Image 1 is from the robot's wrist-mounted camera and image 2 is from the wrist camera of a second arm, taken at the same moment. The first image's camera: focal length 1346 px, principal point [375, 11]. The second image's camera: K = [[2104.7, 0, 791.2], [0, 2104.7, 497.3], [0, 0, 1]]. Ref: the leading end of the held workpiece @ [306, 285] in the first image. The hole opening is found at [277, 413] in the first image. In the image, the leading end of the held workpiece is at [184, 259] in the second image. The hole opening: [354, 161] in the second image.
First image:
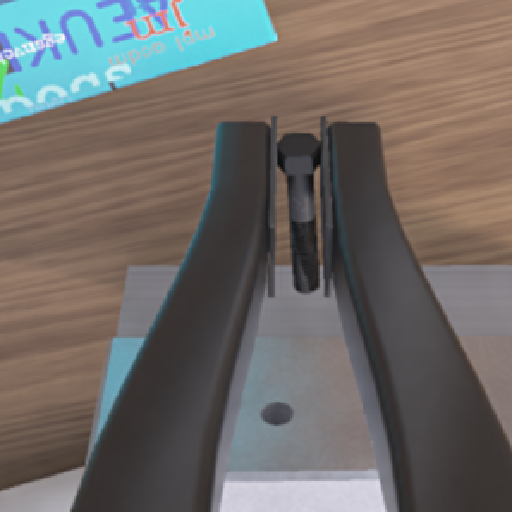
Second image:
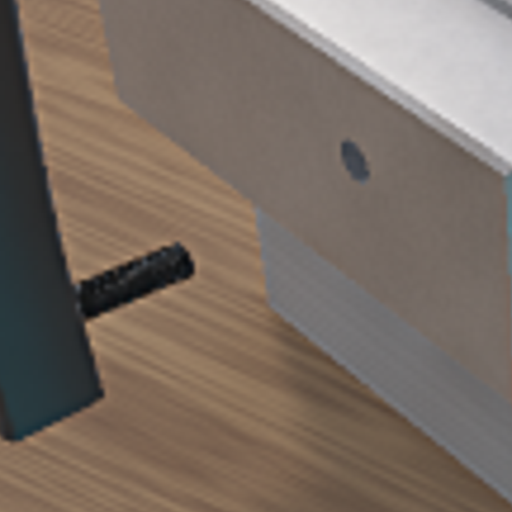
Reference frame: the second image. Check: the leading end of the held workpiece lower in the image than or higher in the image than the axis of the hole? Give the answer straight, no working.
Lower
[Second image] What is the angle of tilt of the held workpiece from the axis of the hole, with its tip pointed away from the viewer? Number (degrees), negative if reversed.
6
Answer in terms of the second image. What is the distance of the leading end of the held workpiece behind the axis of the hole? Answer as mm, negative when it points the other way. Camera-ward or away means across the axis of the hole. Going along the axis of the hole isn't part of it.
6.8
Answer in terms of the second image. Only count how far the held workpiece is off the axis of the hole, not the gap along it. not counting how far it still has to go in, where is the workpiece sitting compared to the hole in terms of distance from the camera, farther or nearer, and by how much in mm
farther, 6.8 mm
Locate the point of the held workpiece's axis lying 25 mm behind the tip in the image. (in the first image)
[298, 146]
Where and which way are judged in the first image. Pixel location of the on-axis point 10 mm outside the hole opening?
[277, 360]
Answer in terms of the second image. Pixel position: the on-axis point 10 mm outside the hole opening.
[272, 197]
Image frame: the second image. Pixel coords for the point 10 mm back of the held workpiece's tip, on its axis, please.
[98, 295]
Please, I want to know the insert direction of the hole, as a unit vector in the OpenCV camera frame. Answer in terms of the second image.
[0.72, -0.45, 0.53]
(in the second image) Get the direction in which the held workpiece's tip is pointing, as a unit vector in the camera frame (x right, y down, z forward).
[0.67, -0.42, 0.62]
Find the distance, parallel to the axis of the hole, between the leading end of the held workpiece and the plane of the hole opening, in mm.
18.7 mm
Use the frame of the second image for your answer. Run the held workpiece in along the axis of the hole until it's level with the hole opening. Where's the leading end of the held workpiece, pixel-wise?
[337, 192]
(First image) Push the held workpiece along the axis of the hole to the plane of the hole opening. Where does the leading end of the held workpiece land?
[304, 385]
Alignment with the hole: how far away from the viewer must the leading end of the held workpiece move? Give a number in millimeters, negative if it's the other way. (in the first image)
-6.0
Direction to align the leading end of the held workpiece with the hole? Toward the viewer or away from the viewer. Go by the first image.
Toward
